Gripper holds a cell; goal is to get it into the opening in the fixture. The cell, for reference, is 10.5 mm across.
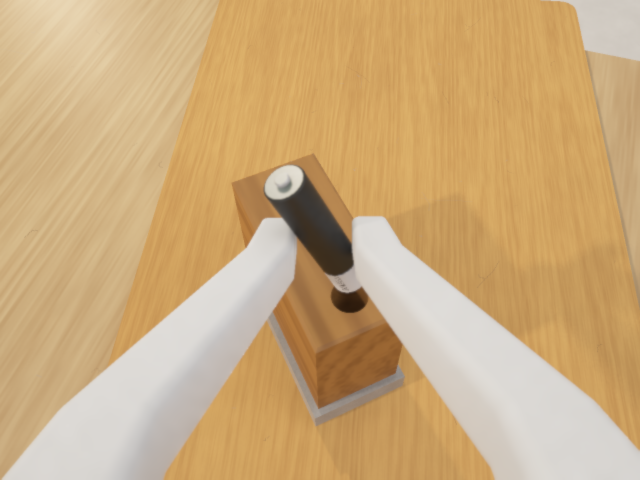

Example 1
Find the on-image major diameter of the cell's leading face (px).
36

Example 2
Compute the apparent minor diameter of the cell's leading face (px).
29

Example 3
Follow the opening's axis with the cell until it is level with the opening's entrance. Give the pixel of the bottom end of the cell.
[349, 296]

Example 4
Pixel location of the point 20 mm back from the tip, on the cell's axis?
[323, 238]

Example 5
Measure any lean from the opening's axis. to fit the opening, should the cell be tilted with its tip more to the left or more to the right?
left

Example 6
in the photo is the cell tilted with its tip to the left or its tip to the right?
right

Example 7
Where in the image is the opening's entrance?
[349, 296]

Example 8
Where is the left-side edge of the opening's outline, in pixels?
[330, 294]

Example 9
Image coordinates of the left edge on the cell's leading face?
[334, 278]

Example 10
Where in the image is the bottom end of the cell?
[350, 276]
